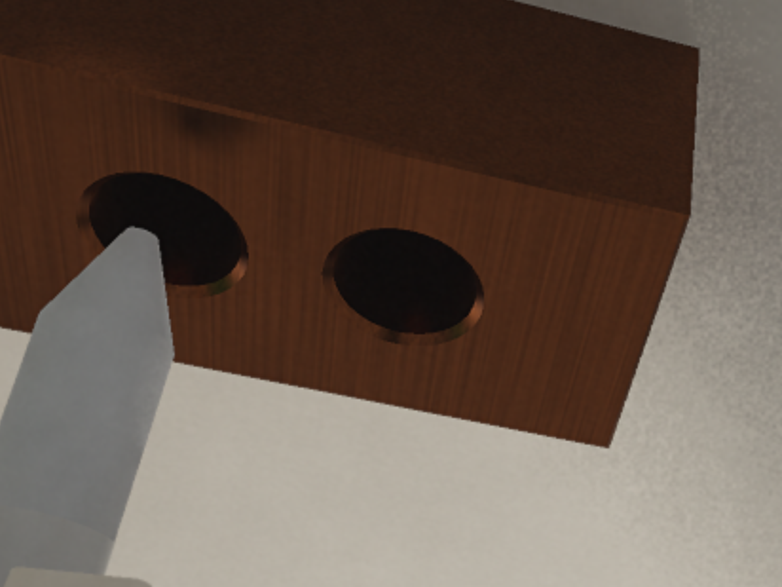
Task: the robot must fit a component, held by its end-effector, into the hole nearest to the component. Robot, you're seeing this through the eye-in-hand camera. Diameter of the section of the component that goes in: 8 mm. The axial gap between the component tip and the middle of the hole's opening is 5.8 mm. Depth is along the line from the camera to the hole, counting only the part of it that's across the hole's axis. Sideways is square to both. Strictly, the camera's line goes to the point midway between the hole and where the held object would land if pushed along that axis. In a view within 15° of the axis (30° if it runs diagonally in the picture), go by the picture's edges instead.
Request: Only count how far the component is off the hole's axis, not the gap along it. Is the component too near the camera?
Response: Yes
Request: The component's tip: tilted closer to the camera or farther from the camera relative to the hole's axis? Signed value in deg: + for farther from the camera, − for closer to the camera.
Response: -20
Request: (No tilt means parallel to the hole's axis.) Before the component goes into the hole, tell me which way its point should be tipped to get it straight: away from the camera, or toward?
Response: Away
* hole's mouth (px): [163, 238]
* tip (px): [142, 235]
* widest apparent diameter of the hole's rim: 160 px
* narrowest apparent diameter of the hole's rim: 101 px
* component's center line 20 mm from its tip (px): [41, 532]
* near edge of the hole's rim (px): [184, 190]
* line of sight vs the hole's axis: 47°
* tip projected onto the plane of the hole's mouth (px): [168, 177]
